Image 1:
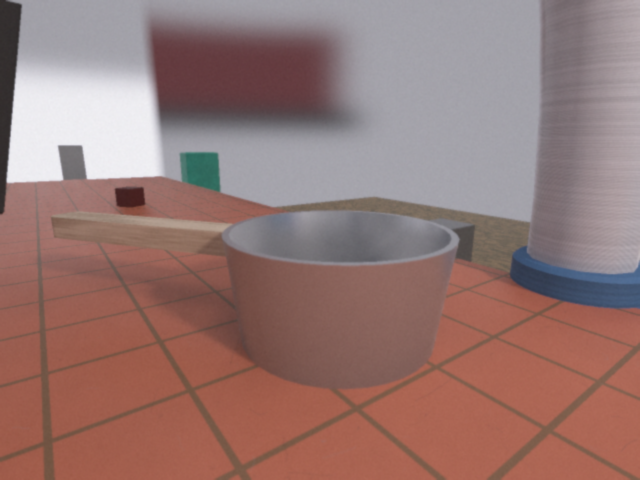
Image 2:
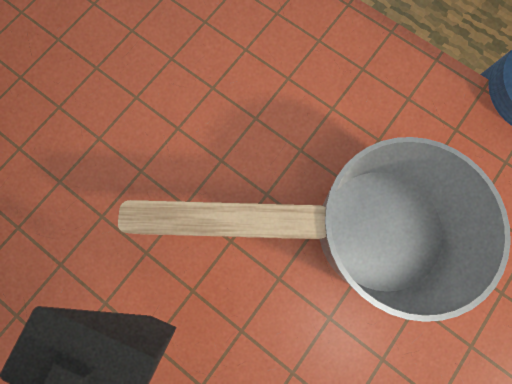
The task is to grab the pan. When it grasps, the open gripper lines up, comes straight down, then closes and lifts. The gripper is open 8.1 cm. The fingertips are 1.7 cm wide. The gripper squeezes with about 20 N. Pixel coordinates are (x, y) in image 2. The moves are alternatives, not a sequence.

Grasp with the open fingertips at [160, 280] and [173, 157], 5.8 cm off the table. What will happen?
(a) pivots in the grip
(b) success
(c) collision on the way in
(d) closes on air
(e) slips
d

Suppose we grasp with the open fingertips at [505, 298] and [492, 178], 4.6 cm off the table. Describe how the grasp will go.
A finger catches its edge, and pushes it aside.

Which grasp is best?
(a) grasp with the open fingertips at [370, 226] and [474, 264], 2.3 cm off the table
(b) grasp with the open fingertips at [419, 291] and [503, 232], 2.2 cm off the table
(a)
